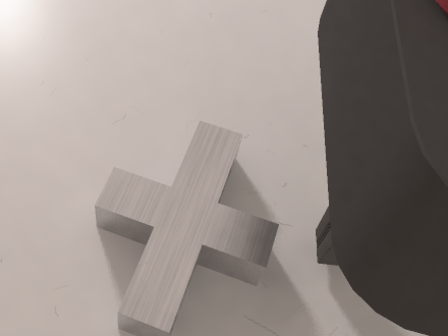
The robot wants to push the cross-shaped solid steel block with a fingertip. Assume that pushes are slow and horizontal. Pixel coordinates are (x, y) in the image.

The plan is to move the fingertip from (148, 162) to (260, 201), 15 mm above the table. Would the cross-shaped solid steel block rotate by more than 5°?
Yes
